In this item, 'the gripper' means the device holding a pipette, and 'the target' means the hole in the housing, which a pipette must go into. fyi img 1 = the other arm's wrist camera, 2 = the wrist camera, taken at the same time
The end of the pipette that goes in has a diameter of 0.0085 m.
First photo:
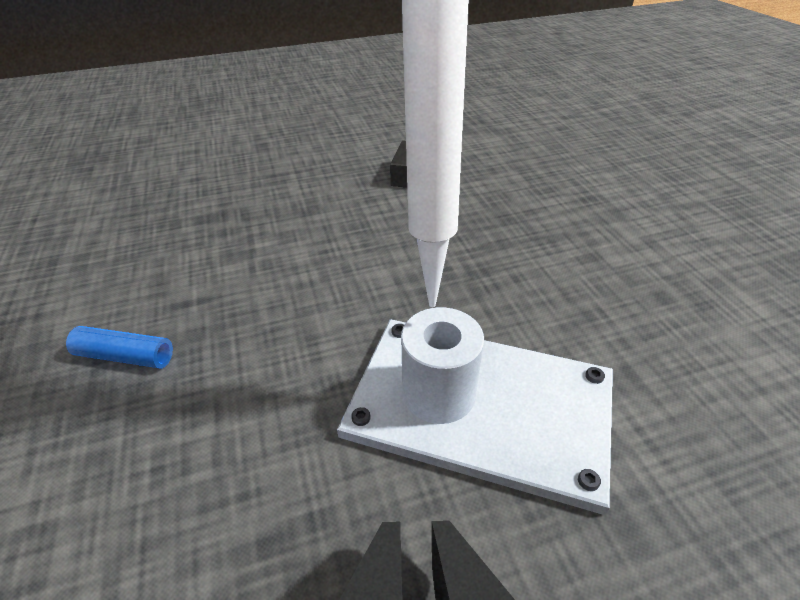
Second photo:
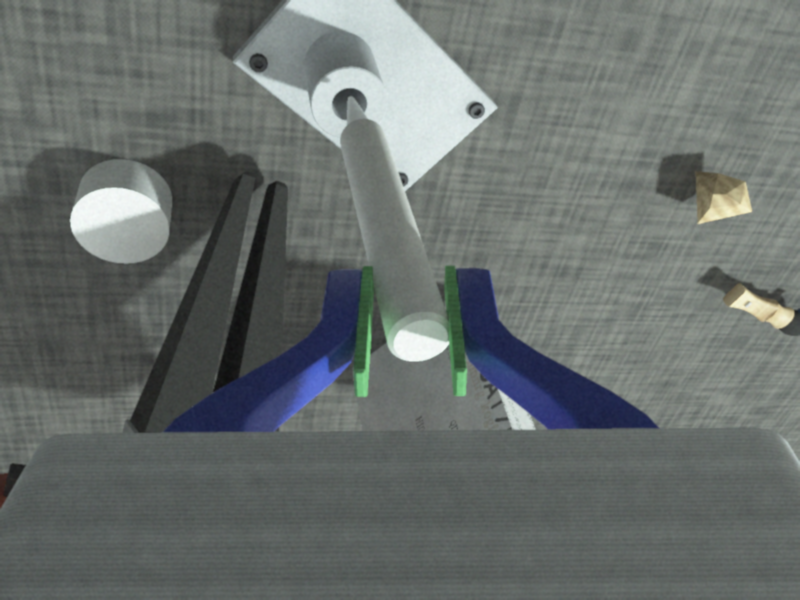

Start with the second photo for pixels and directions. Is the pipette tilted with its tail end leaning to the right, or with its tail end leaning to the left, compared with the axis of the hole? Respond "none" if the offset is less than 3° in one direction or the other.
none
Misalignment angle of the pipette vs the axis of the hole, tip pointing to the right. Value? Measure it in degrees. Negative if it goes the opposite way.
-1
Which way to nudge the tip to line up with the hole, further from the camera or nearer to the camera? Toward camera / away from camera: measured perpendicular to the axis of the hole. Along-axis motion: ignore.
Further
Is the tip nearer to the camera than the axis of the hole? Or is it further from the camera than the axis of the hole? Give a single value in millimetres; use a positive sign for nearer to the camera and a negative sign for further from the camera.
5.2
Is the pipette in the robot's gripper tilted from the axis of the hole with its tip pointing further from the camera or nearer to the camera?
Further
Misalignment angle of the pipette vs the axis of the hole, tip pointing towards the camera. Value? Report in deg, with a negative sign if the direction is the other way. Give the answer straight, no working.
-2
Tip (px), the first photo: (432, 305)
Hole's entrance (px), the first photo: (442, 335)
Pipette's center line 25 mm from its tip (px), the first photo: (433, 226)
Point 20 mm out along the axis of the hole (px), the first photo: (445, 280)
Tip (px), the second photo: (350, 99)
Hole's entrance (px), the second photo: (349, 104)
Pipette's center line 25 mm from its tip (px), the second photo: (362, 140)
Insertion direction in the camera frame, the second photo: [-0.18, -0.67, 0.73]
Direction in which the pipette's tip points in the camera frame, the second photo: [-0.18, -0.63, 0.75]
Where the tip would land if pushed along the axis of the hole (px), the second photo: (347, 87)
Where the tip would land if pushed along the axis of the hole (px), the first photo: (431, 323)
